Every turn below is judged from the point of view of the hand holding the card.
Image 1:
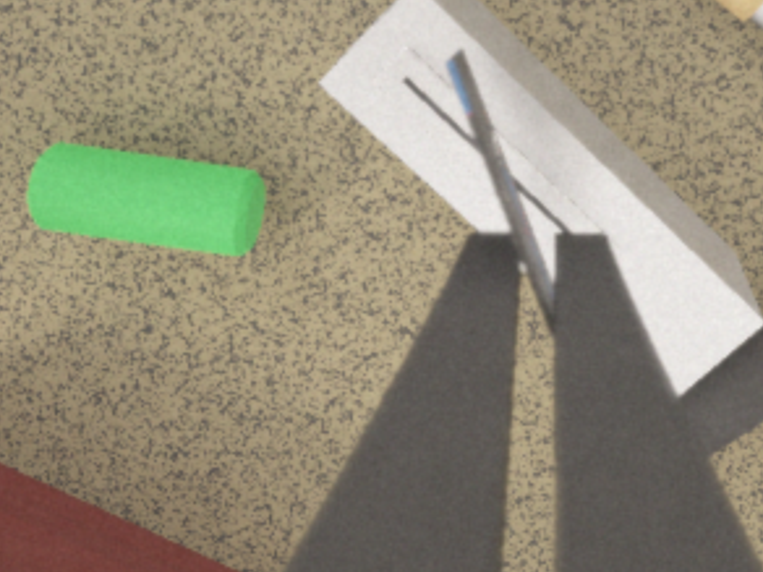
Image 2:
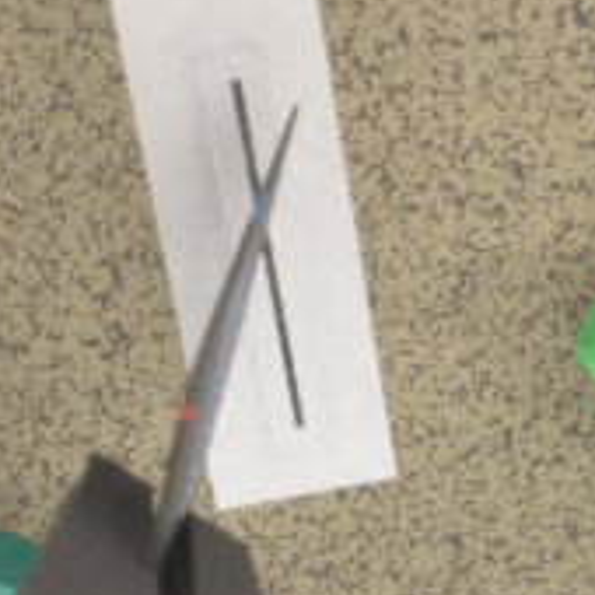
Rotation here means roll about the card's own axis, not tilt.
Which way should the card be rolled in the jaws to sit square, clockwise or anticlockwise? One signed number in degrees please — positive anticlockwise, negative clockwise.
-21
